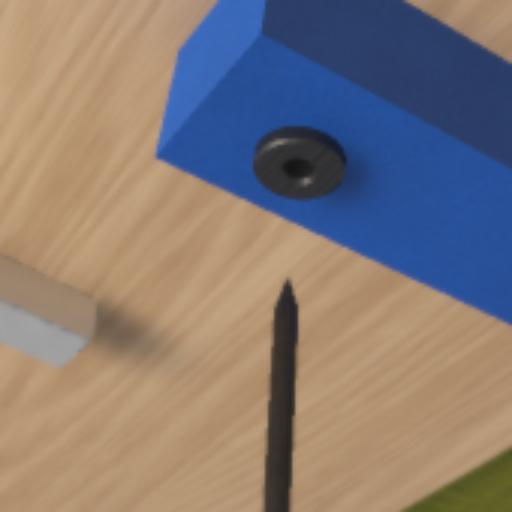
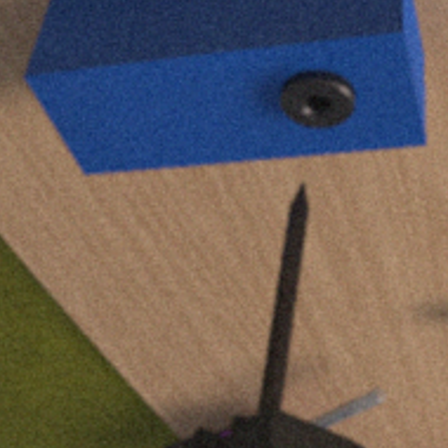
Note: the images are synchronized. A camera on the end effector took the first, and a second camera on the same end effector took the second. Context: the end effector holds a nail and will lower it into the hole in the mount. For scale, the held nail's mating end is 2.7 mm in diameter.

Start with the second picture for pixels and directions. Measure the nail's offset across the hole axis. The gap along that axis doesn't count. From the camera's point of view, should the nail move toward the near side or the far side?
Toward the far side.
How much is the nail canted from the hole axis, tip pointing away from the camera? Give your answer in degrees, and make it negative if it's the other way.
-0.4
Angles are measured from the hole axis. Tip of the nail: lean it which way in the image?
Left
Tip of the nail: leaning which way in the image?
Right
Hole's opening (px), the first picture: (298, 172)
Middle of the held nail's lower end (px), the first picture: (287, 279)
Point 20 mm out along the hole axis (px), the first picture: (283, 309)
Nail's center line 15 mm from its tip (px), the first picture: (282, 396)
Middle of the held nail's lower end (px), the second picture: (303, 182)
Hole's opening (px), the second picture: (317, 106)
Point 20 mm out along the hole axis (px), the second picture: (308, 220)
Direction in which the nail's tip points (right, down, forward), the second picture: [0.11, -0.77, 0.63]
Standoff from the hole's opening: 14.7 mm
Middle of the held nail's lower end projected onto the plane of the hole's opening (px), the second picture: (309, 101)
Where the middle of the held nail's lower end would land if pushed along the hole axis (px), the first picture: (298, 180)
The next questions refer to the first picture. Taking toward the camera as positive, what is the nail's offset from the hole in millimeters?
-1.6 mm
